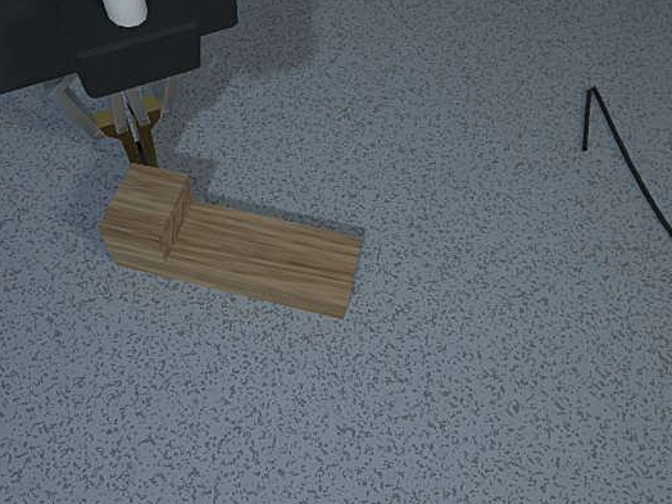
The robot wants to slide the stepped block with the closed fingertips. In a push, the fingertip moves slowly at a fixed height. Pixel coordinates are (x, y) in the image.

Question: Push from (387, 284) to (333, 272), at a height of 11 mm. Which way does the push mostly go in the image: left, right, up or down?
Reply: left

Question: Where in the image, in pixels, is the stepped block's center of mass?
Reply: (216, 242)

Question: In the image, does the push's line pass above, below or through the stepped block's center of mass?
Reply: Through it

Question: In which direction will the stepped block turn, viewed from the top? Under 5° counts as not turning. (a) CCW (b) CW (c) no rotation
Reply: c
